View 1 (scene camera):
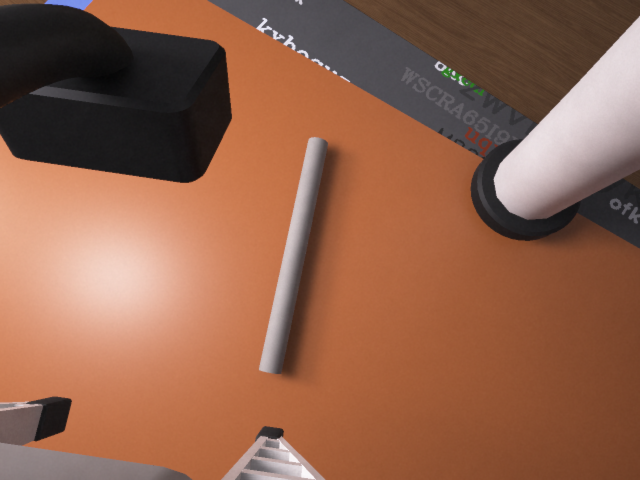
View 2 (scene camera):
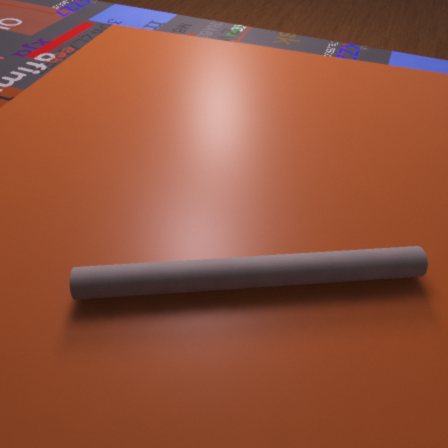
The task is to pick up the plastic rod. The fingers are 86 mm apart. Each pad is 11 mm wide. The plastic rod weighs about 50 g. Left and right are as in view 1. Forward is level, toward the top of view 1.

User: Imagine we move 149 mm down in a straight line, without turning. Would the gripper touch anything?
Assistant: No.
